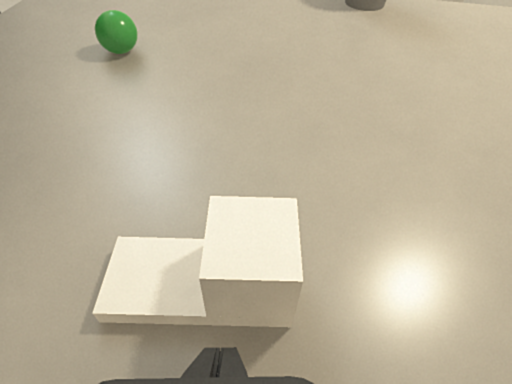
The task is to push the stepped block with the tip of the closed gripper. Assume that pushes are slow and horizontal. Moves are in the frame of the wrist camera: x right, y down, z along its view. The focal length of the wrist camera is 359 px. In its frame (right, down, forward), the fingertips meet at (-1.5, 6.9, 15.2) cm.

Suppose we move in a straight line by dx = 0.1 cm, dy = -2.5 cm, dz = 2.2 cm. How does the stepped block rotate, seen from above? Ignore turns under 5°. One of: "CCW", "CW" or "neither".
neither

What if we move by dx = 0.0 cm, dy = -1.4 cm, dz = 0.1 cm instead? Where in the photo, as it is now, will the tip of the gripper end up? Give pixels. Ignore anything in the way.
(220, 320)

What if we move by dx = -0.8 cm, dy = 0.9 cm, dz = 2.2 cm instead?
(208, 352)
